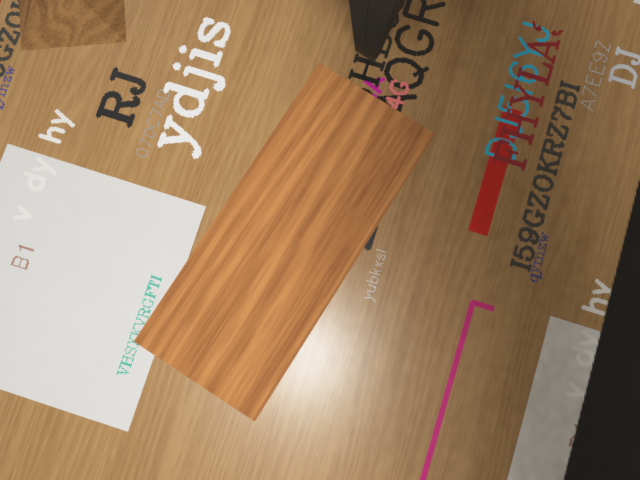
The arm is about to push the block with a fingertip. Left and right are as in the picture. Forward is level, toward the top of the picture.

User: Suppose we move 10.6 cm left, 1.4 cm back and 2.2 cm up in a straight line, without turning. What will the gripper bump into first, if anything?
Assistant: Nothing
